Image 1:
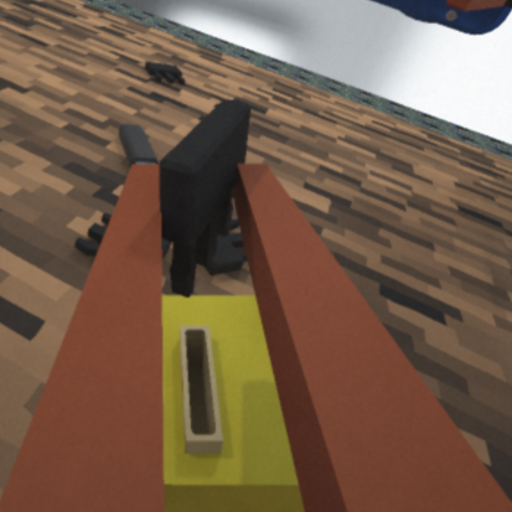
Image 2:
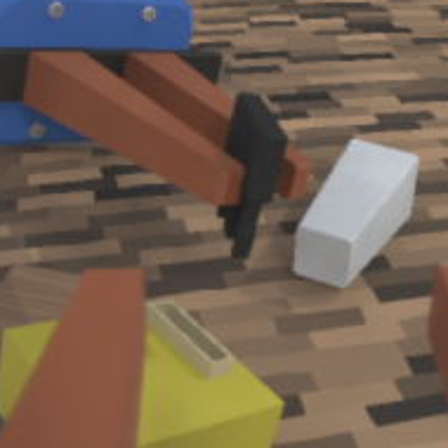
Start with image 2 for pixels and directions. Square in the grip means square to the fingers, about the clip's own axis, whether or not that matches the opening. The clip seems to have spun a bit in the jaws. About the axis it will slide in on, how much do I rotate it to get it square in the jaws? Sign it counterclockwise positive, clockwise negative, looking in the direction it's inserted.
28°
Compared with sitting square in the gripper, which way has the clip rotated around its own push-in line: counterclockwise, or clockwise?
It has rotated clockwise, by 28 degrees.
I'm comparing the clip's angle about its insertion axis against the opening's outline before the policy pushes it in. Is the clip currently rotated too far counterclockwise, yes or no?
No.
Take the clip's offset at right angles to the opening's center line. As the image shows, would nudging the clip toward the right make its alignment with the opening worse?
Yes
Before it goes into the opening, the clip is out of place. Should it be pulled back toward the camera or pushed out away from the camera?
Pushed out
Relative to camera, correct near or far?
Far
